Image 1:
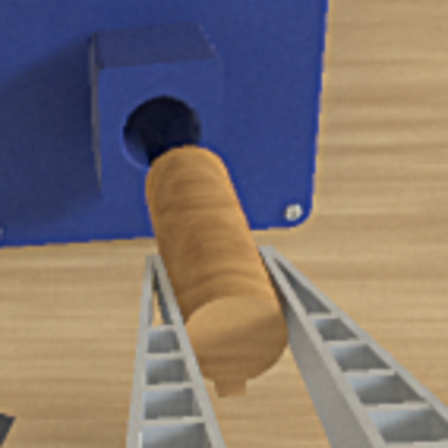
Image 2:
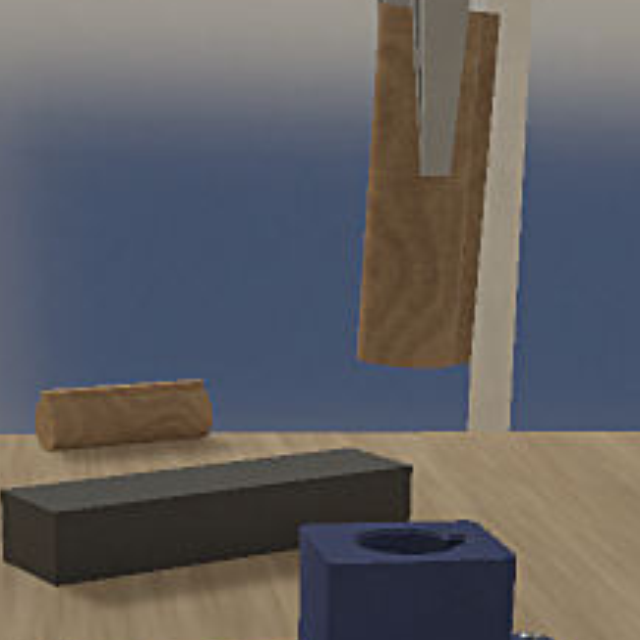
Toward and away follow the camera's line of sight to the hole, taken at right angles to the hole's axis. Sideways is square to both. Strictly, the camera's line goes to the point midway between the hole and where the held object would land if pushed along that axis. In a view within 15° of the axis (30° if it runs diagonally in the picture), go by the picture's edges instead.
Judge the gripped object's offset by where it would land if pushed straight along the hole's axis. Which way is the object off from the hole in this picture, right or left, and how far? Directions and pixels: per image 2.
Left, 1.2 mm

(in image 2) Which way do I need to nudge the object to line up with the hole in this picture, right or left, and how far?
Right, 1.2 mm

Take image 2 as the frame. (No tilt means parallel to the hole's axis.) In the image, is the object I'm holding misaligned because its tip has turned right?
No

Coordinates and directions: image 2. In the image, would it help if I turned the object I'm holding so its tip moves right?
Yes

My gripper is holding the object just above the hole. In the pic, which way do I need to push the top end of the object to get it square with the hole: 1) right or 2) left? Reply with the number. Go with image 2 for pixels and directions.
2
